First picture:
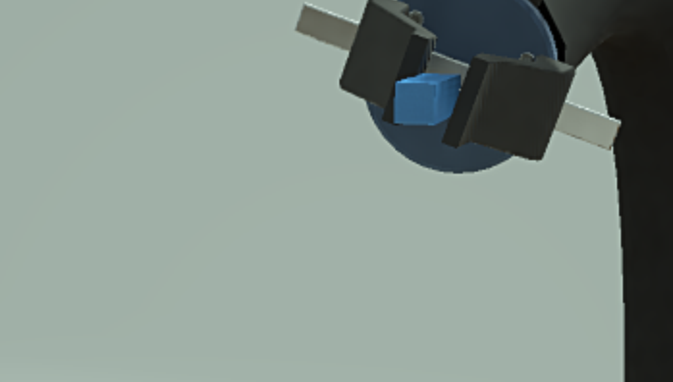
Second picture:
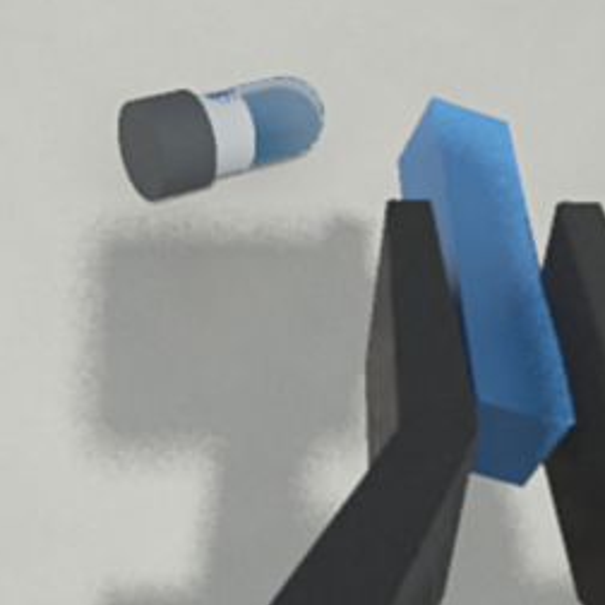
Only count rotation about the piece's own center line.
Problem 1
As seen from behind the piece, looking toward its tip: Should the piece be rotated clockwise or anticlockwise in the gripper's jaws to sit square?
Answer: anticlockwise
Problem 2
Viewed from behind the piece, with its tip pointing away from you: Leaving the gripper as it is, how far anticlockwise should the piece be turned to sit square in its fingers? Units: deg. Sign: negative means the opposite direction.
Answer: 19
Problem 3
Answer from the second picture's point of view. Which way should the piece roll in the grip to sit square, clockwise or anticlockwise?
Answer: anticlockwise
